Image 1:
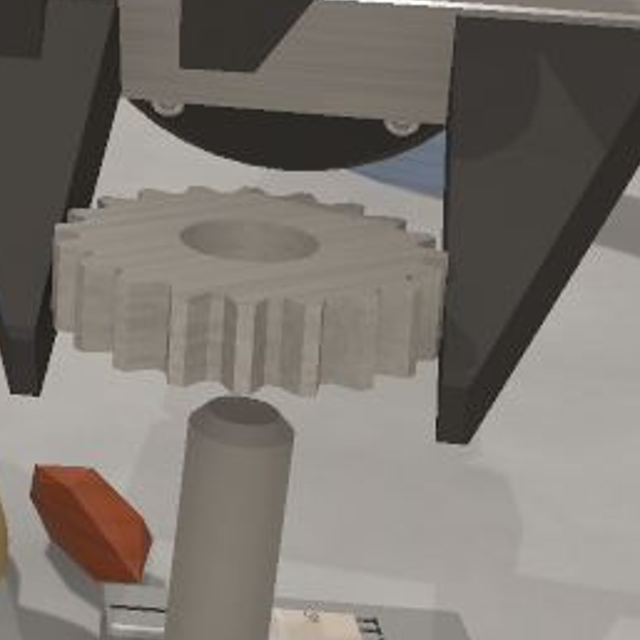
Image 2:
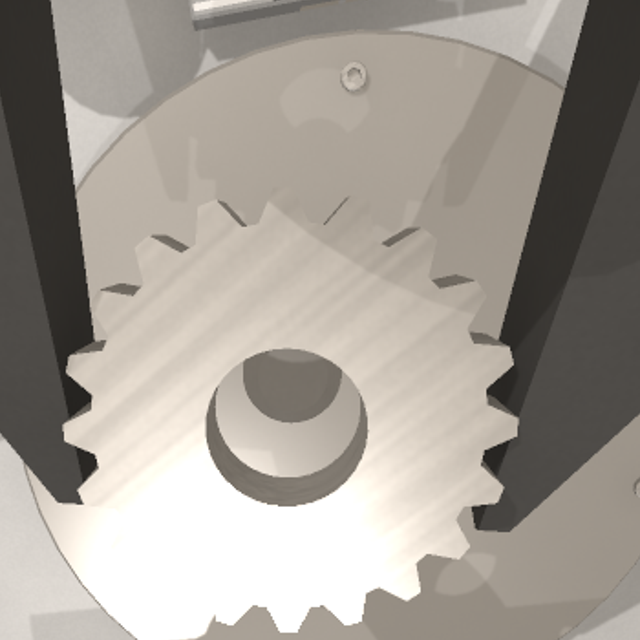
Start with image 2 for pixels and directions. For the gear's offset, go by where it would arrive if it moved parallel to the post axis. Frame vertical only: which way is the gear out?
Toward the bottom
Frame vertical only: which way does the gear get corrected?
Toward the top
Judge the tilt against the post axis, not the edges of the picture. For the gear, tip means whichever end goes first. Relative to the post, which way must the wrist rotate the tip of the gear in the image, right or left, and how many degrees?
Left, 3 degrees
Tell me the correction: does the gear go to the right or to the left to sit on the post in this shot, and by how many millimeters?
To the right, 1 millimeter
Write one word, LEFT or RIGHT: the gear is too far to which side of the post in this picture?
LEFT
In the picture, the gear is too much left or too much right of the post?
Too much left
